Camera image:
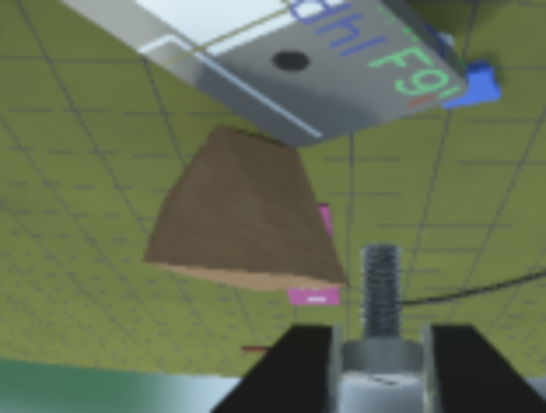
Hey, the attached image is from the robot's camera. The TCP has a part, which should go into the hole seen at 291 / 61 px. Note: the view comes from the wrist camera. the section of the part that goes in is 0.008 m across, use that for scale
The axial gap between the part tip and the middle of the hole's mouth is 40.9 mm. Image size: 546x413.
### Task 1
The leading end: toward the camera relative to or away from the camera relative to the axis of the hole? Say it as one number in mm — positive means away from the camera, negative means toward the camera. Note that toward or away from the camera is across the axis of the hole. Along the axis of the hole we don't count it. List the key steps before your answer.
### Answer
Leading end at x=380, y=248, hole at x=291, y=61
Gap along the axis ≈ 40.9 mm
Pushed straight in, it lands at x=379, y=75
Its miss has a component of 12.0 px away from the camera
Scale that way ≈ 2.46 px/mm
Offset = 12.0 / 2.46 = 4.9 mm
Final answer: 4.9
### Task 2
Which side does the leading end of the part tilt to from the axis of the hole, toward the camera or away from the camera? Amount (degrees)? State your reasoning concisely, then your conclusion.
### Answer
If it were straight, the part would be seen about 70° from end-on
It's seen about 70° from end-on
Its back end leans 70 - 70 = 0°
Final answer: 0 deg
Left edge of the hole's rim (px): x=271, y=60
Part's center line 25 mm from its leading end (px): x=382, y=371
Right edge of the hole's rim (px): x=310, y=61
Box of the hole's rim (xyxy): [271, 50, 310, 71]
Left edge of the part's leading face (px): x=361, y=248
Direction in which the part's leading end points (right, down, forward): [-0.01, -0.85, 0.53]
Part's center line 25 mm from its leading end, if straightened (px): x=382, y=371
